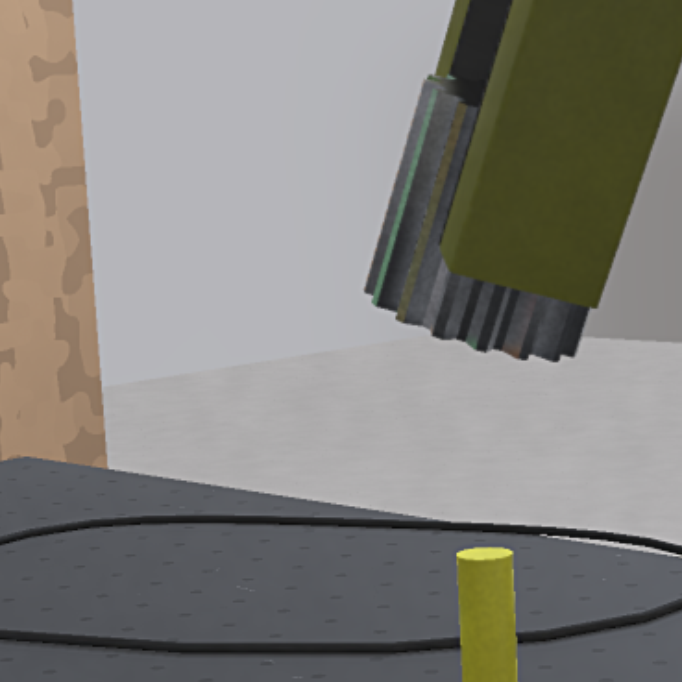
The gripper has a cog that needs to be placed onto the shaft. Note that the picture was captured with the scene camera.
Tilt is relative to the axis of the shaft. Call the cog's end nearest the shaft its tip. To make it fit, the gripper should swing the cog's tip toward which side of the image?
Right

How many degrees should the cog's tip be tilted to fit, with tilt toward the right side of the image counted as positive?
19°

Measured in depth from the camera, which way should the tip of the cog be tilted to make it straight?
Toward the camera

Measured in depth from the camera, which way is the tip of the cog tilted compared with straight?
Away from the camera

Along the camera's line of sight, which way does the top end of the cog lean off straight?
Toward the camera
